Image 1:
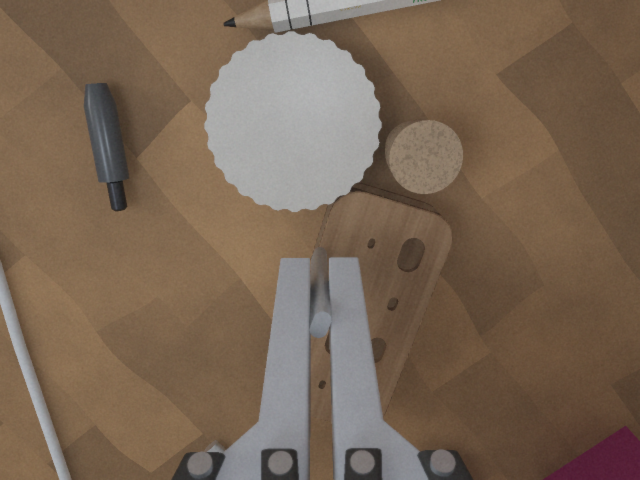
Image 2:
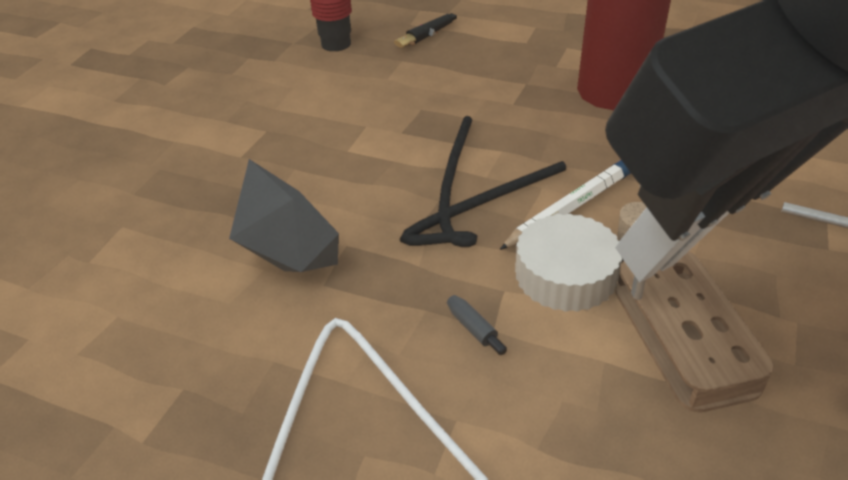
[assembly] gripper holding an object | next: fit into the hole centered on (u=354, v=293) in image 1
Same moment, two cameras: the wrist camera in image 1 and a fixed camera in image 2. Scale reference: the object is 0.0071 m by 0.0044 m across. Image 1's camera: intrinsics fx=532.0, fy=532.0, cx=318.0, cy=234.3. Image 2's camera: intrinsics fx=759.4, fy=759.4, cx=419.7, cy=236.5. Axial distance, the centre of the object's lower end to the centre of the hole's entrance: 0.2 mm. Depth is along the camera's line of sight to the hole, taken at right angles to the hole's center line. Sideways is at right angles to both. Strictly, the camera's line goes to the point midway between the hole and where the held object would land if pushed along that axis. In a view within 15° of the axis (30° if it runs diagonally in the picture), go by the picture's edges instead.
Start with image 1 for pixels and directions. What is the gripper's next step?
Turn the object 3° counterclockwise, as seen from its back end. Move the object 10.7 mm right and 14.8 mm to the far side. Then slide it straight in.

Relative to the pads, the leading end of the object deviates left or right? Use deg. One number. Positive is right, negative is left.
0

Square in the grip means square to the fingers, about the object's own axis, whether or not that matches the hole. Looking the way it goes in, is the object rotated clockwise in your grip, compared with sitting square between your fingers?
Yes
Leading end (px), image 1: (318, 256)
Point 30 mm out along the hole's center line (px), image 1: (361, 331)
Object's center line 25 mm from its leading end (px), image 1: (319, 282)
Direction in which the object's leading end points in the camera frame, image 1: [-0.01, -0.26, 0.96]
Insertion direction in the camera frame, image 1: [-0.01, -0.28, 0.96]
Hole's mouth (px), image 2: (674, 302)
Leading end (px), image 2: (636, 294)
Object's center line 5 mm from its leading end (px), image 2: (638, 287)
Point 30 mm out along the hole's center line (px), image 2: (685, 258)
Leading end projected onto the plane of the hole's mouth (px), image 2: (636, 294)
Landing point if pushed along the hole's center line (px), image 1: (318, 256)
